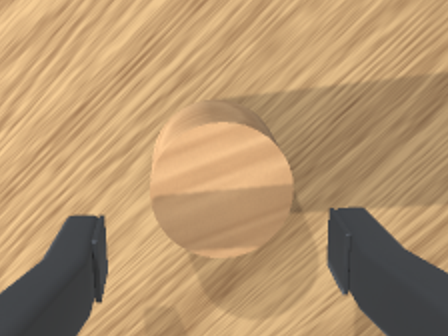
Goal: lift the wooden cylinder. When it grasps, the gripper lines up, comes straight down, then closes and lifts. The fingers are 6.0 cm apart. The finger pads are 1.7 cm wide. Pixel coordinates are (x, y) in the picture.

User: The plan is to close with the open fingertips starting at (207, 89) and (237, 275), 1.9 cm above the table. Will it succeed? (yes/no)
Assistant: yes
